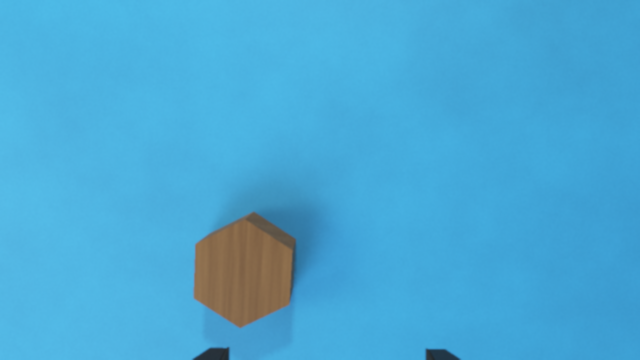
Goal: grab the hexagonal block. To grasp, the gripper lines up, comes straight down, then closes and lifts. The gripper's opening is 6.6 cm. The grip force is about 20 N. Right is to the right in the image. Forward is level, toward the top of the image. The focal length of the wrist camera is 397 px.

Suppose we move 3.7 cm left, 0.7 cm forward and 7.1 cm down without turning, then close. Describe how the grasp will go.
It's held firmly, and lifts cleanly.
